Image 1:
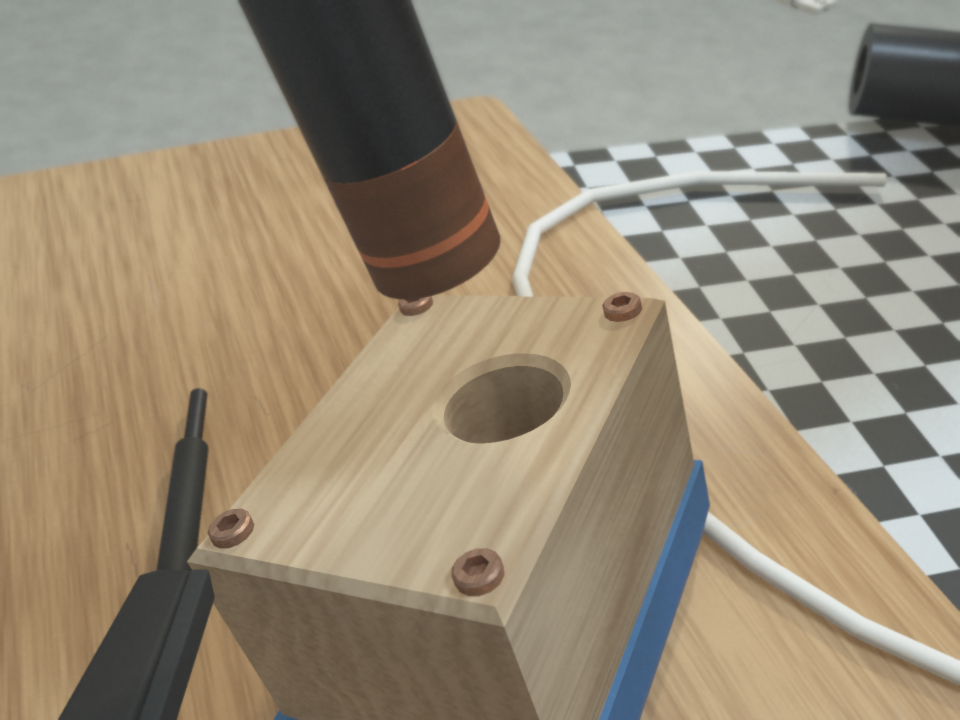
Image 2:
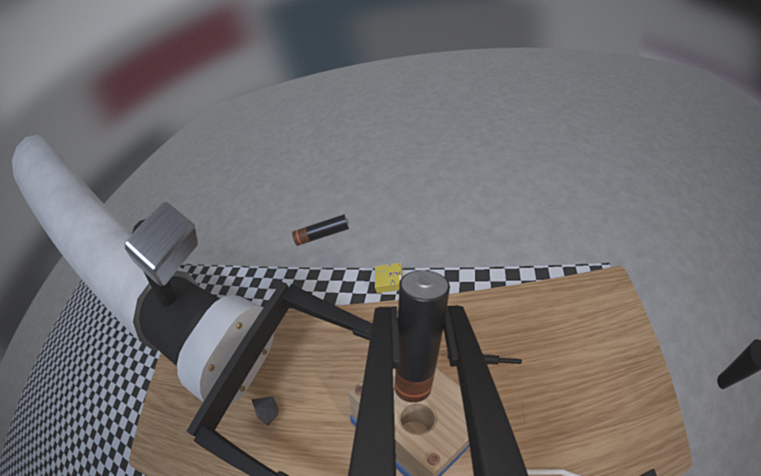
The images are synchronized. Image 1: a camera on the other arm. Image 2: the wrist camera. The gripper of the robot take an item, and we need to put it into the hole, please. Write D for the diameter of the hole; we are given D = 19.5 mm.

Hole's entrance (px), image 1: [500, 395]
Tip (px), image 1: [437, 261]
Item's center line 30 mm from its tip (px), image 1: [348, 52]
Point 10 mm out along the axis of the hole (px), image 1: [484, 344]
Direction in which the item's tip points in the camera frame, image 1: [0.33, 0.76, 0.56]
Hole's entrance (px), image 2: [417, 417]
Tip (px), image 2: [412, 387]
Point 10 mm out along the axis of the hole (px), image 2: [419, 409]
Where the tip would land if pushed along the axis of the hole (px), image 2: [408, 411]
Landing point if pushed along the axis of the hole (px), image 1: [490, 421]

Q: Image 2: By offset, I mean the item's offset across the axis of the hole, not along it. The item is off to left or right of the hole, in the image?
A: Left

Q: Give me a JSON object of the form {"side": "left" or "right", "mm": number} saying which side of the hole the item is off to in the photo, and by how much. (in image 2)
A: {"side": "left", "mm": 6}

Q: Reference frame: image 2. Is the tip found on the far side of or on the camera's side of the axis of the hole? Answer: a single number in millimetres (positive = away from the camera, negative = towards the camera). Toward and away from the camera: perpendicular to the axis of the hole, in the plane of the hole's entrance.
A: +3

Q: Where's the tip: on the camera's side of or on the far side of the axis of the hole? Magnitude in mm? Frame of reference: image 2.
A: Far side, 3 mm

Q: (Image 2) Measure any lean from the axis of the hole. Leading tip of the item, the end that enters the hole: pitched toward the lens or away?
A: Toward the lens

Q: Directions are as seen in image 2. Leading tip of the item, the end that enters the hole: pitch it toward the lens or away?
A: Away
